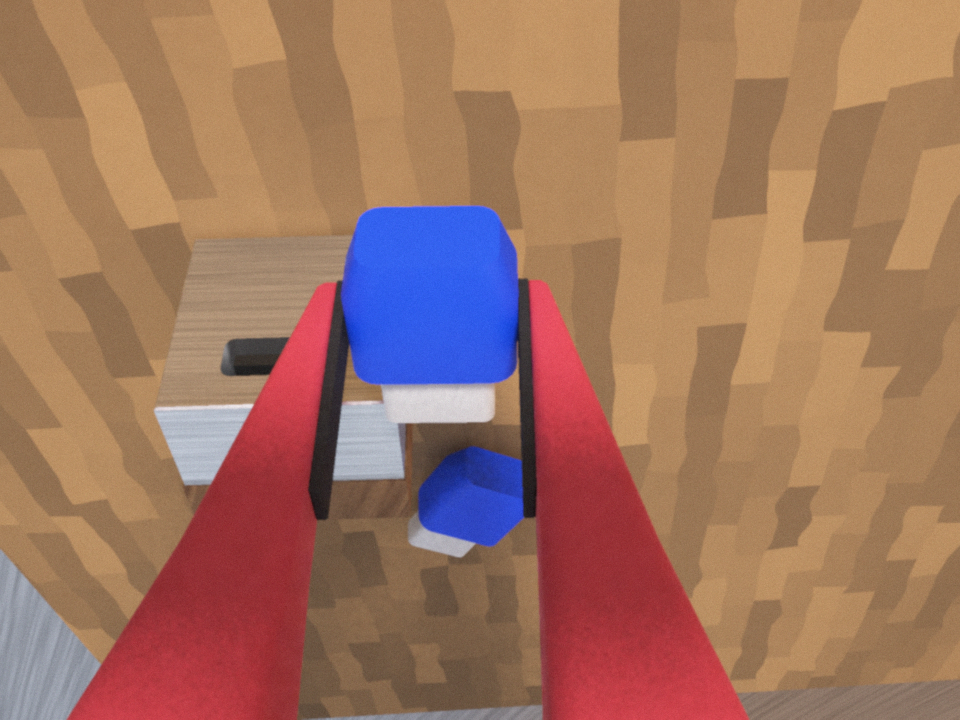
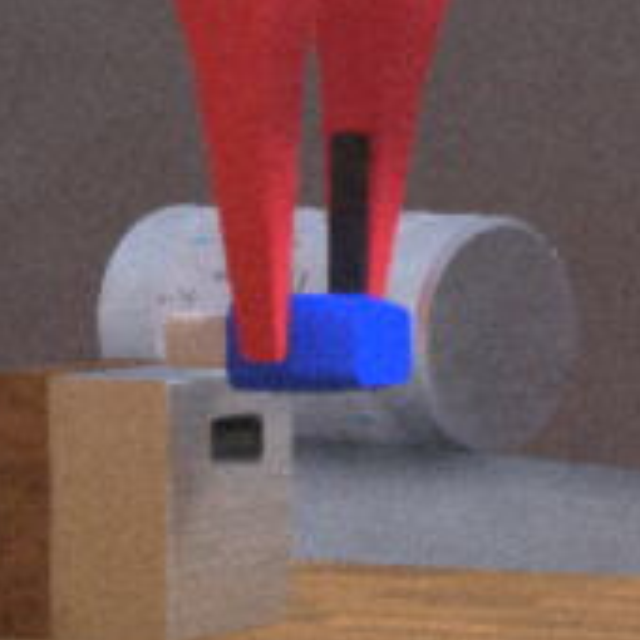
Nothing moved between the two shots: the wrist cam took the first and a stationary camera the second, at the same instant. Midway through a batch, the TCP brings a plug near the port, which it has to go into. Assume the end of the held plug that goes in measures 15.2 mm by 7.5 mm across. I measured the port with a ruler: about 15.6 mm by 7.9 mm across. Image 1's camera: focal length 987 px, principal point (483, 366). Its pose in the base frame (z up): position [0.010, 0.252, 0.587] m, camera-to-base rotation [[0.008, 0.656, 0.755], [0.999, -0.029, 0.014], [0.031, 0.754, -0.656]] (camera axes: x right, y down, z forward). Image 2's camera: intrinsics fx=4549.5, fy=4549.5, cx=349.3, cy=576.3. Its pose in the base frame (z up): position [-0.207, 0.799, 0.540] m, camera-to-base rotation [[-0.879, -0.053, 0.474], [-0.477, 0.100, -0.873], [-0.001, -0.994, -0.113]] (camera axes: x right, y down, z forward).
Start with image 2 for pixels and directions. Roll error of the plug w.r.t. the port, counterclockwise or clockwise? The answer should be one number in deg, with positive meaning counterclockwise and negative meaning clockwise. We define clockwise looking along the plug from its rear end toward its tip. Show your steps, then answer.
Across its tip, its midline runs from (189, 366) to (190, 312)
Matched to the port, that would run from (190, 366) to (189, 312)
So it's rolled about 2° clockwise
Answer: -2
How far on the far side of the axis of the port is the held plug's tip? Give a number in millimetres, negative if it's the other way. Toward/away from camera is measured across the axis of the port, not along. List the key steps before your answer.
Image 2: tip at (190, 339), port at (236, 441)
Image 1: tip at (440, 402), port at (272, 355)
Let g be the gap along the axis, d the offset away from image 2's camera, and s the offset downward in image 2
s ≈ -14.4 mm
In image 2 it looks -7.2 mm out along the axis: 0.87 g + 0.5 d + 0.01 s = -7.2
In image 1 it looks 20.8 mm across the axis (right is positive): -0.93 d + 0.37 s = 20.8
Solving: g = 8.0 mm, d = -28.1 mm
Answer: -28.1
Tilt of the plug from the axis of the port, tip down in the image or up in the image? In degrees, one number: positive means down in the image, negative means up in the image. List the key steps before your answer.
Tip at (190, 339)
30 mm back along its center line: (378, 345)
If it were straight, that would be at (378, 345)
The difference has a component of 0.1 px up in the image
At about 7.28 px/mm, that's 0.1 / 7.28 = 0.0 mm
Its rear end leans asin(0.0 / 30) = 0° that way
Answer: 0
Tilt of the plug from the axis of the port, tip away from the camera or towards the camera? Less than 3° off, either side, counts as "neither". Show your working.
If it were straight, the plug would be seen about 60° from end-on
It's seen about 60° from end-on
Its rear end leans 60 - 60 = 0°
Answer: neither
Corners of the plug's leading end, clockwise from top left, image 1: (388, 382), (494, 381), (495, 423), (384, 424)
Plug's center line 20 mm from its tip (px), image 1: (432, 301)
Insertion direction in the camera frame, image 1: [0.01, 0.66, 0.75]
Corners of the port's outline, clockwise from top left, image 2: (210, 418), (262, 410), (263, 464), (210, 472)
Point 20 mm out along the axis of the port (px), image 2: (356, 446)
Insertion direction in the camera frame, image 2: [-0.88, -0.05, 0.47]
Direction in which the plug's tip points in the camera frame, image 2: [-0.88, -0.05, 0.47]
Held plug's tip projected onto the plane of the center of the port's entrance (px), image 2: (142, 337)
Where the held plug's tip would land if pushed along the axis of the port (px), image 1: (442, 435)
